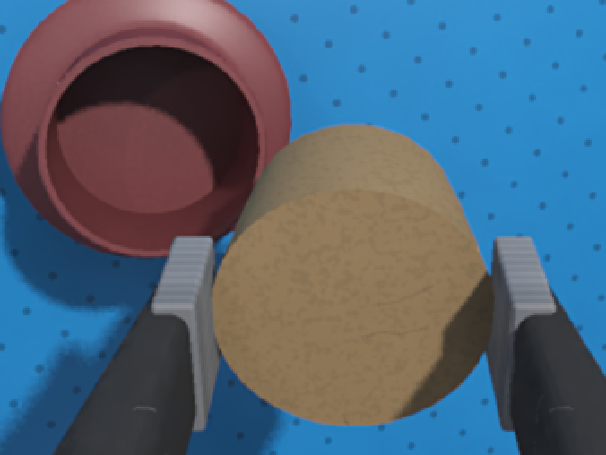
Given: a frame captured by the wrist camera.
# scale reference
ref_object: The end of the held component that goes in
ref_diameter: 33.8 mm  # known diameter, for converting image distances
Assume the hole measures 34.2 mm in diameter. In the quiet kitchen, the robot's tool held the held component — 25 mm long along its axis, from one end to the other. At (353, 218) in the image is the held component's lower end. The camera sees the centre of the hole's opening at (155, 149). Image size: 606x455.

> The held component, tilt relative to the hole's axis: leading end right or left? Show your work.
Leading end at (353, 218)
20 mm back along its center line: (353, 293)
If it were straight, that would be at (388, 257)
The difference has a component of 33.5 px left
At about 7.44 px/mm, that's 33.5 / 7.44 = 4.5 mm
Its tail end leans asin(4.5 / 20) = 13° that way, so its leading end points right
Answer: Right

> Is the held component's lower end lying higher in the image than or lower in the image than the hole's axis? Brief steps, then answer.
Leading end at (353, 218), hole at (155, 149)
Gap along the axis ≈ 19.7 mm
Pushed straight in, it lands at (326, 188)
Its miss has a component of 47.4 px down in the image
Scale that way ≈ 5.85 px/mm
Offset = 47.4 / 5.85 = 8.1 mm
Answer: Lower

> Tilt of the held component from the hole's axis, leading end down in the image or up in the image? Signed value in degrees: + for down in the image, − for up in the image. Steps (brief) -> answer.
Leading end at (353, 218)
20 mm back along its center line: (353, 293)
If it were straight, that would be at (388, 257)
The difference has a component of 36.3 px down in the image
At about 7.35 px/mm, that's 36.3 / 7.35 = 4.9 mm
Its tail end leans asin(4.9 / 20) = 14° that way, so its leading end points up in the image
Answer: -14

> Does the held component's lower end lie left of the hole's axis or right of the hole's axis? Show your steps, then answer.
Leading end at (353, 218), hole at (155, 149)
Gap along the axis ≈ 19.7 mm
Pushed straight in, it lands at (326, 188)
Its miss has a component of 170.1 px right
Scale that way ≈ 5.99 px/mm
Offset = 170.1 / 5.99 = 28.4 mm
Answer: Right
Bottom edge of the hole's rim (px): (159, 250)
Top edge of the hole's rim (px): (151, 45)
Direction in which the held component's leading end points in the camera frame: [0.00, -0.40, 0.92]
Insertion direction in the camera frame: [-0.23, -0.16, 0.96]
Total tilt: 20°
